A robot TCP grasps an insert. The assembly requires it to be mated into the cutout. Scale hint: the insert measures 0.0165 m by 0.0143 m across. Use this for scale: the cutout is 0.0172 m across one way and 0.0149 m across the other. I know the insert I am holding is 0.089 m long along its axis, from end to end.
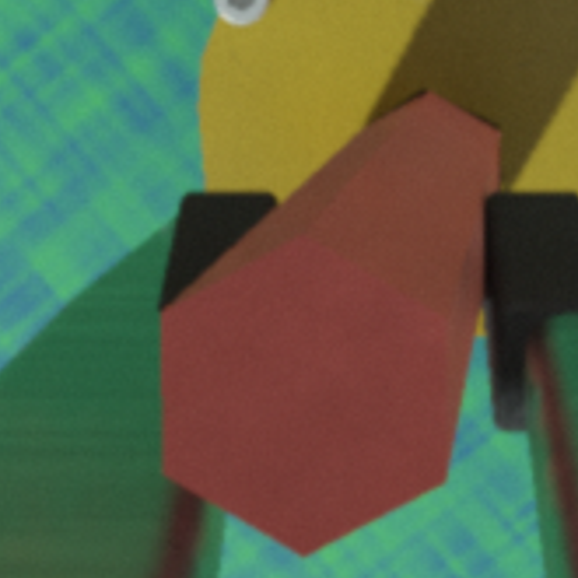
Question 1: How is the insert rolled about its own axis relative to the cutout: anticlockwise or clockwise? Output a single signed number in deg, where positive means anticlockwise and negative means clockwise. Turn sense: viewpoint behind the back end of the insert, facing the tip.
-4
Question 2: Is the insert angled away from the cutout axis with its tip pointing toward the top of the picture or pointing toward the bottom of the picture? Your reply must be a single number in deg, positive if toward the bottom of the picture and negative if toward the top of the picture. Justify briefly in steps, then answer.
Tip at (429, 171)
50 mm back along its center line: (380, 259)
If it were straight, that would be at (447, 280)
The difference has a component of 21.1 px toward the top of the picture
At about 13.51 px/mm, that's 21.1 / 13.51 = 1.6 mm
Its back end leans asin(1.6 / 50) = 2° that way, so its tip points toward the bottom of the picture
=> 2
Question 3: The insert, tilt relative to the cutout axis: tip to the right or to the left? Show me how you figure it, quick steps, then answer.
Tip at (429, 171)
50 mm back along its center line: (380, 259)
If it were straight, that would be at (447, 280)
The difference has a component of 67.2 px to the left
At about 13.8 px/mm, that's 67.2 / 13.8 = 4.9 mm
Its back end leans asin(4.9 / 50) = 6° that way, so its tip points to the right
=> right
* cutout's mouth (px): (428, 171)
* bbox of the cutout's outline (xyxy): [353, 92, 503, 249]
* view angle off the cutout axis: 9 degrees
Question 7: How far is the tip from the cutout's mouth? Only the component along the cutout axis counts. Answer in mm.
Can't tell exactly when looking along the axis: about 0 to 9 mm. A look from the side would help.
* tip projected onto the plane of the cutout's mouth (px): (429, 170)
